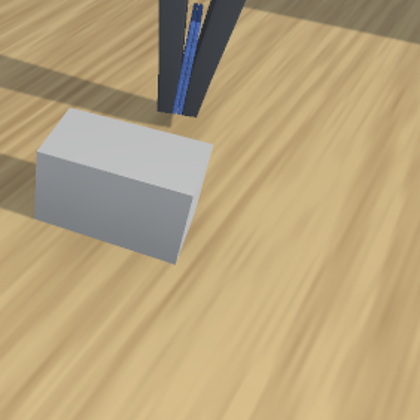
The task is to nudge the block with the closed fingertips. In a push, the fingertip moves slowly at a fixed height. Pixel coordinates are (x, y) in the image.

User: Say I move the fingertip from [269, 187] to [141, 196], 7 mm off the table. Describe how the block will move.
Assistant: It slides along with almost no turn.
